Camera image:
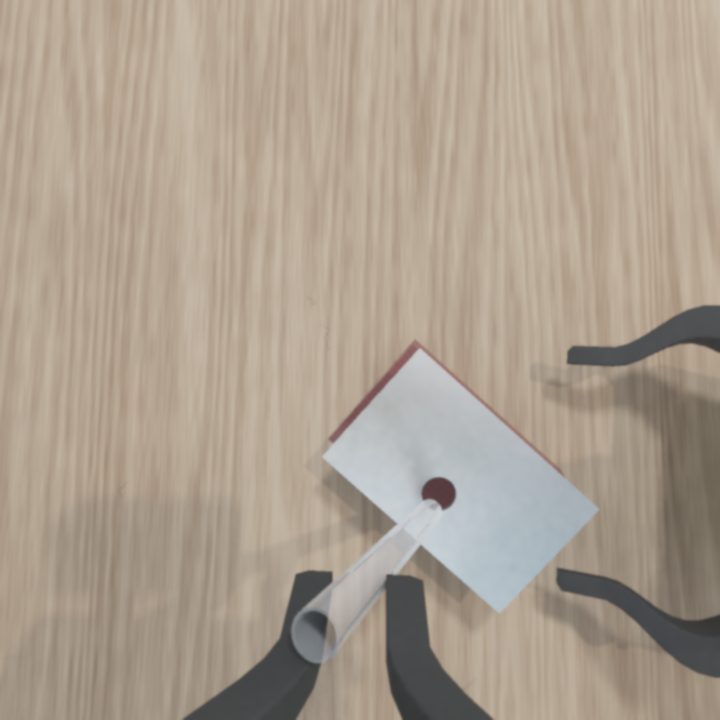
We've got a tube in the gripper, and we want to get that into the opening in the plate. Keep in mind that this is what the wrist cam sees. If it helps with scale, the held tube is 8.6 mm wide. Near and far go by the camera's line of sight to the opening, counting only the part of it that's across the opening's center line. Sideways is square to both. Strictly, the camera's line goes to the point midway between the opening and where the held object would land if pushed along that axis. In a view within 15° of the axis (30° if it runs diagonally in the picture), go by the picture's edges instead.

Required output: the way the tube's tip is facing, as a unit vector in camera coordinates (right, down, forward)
[0.33, 0.10, 0.94]

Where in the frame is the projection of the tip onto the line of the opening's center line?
(442, 502)

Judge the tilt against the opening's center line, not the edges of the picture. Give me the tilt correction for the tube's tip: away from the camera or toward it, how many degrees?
Toward the camera, 15.5°

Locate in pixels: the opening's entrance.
(438, 494)

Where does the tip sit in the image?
(430, 511)

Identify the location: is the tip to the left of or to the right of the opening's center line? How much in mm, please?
5 mm left

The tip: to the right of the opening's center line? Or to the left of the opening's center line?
left

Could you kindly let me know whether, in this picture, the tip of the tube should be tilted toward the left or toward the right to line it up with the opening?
The tip should be tilted toward the left.

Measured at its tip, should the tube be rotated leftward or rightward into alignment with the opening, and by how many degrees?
Leftward, 13.4°

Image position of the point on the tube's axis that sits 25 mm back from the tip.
(415, 527)

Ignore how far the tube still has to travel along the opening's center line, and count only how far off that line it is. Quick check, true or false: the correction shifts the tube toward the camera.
True

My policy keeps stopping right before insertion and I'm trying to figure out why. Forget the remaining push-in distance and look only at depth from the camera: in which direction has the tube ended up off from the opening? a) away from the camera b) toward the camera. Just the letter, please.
a

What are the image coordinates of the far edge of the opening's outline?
(444, 510)

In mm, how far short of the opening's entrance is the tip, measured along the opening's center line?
9 mm

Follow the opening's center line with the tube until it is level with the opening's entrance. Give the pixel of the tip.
(427, 502)
